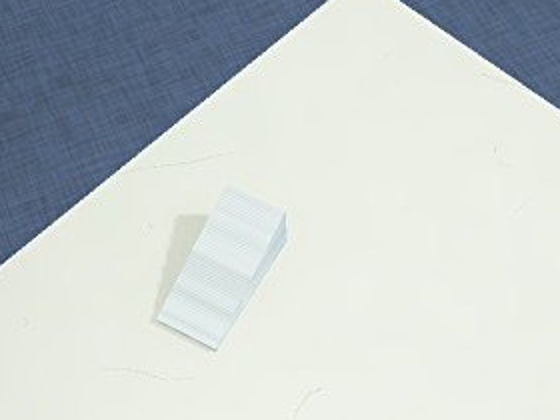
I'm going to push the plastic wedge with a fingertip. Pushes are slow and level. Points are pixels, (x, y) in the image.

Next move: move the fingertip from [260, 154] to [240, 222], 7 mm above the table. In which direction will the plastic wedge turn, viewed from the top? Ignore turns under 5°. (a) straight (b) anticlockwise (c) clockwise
a
